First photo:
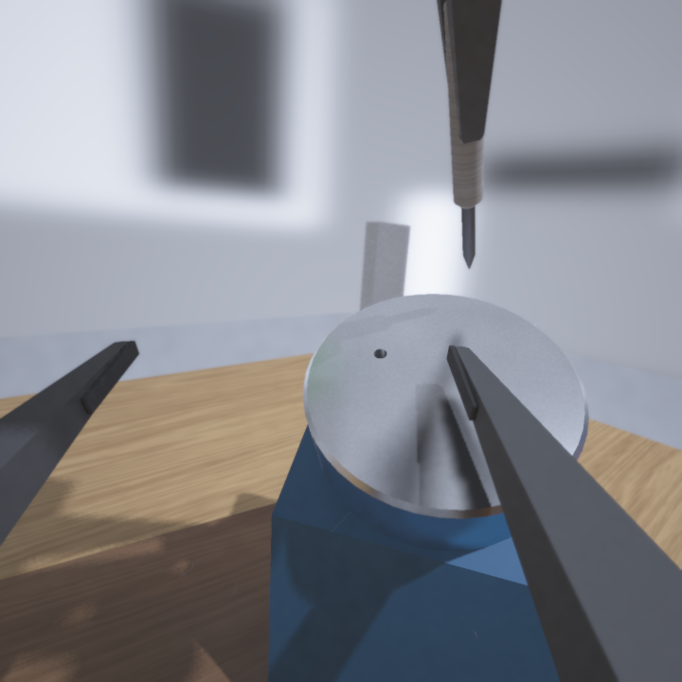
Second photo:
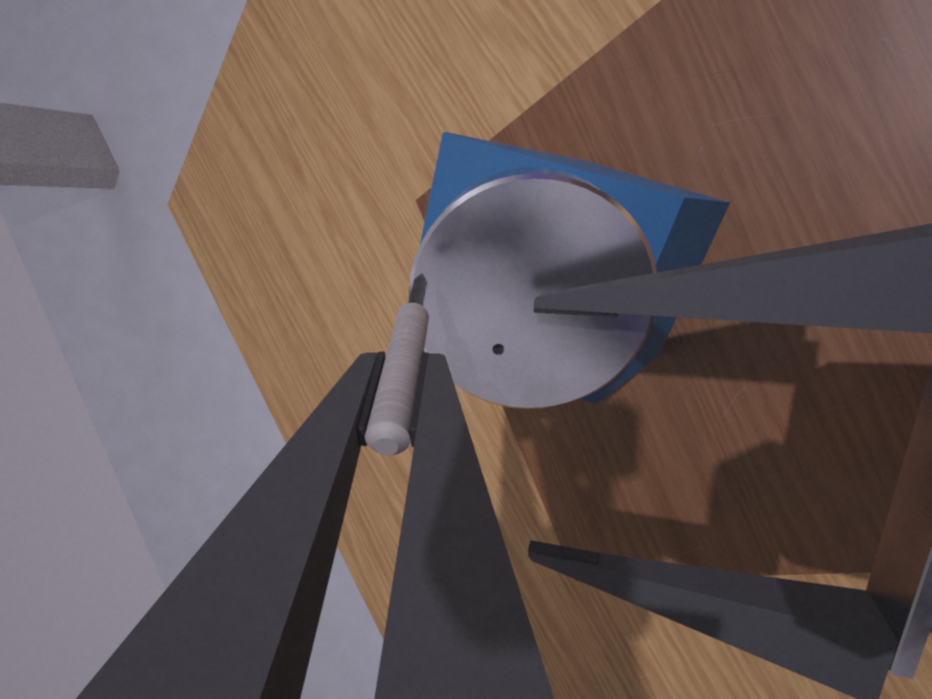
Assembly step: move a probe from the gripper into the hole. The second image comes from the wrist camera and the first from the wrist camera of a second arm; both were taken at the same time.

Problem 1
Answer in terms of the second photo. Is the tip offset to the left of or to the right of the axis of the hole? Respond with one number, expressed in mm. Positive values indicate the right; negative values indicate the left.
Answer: -30.8
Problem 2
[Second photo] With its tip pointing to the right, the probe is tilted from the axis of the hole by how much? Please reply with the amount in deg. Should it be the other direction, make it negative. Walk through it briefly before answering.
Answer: Tip at (422, 274)
50 mm back along its center line: (402, 368)
If it were straight, that would be at (383, 337)
The difference has a component of 23.7 px to the right
At about 4.56 px/mm, that's 23.7 / 4.56 = 5.2 mm
Its tail end leans asin(5.2 / 50) = 6° that way, so its tip points to the left
So: -6
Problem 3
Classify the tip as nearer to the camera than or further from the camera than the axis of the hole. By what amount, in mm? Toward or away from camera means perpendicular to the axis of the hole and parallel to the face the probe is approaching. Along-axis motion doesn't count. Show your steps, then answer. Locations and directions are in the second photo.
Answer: The second photo: tip at (422, 274), hole at (498, 349)
The first photo: tip at (469, 268), hole at (380, 353)
Let g be the gap along the axis, d the offset away from the second photo's camera, and s the offset to the right in the second photo
s ≈ -30.8 mm
In the second photo it looks -21.9 mm out along the axis: 0.42 g + 0.89 d + 0.19 s = -21.9
In the first photo it looks 27.9 mm out along the axis: 0.68 g + 0.18 d - 0.72 s = 27.9
Solving: g = 15.1 mm, d = -25.1 mm
So: Nearer, 25.1 mm
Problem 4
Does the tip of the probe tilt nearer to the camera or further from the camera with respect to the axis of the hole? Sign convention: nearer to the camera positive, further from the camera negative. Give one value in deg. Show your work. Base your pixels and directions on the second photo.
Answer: Tip at (422, 274)
50 mm back along its center line: (402, 368)
If it were straight, that would be at (383, 337)
The difference has a component of 26.3 px further from the camera
At about 4.04 px/mm, that's 26.3 / 4.04 = 6.5 mm
Its tail end leans asin(6.5 / 50) = 7° that way, so its tip points nearer to the camera
So: 7
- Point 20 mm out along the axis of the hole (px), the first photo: (378, 309)
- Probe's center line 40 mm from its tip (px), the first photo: (467, 154)
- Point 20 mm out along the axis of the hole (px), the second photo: (496, 375)
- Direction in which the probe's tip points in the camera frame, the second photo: [0.01, -0.55, 0.83]
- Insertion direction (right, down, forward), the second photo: [0.08, -0.42, 0.91]
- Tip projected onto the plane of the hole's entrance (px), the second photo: (429, 261)
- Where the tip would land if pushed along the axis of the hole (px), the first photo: (463, 302)
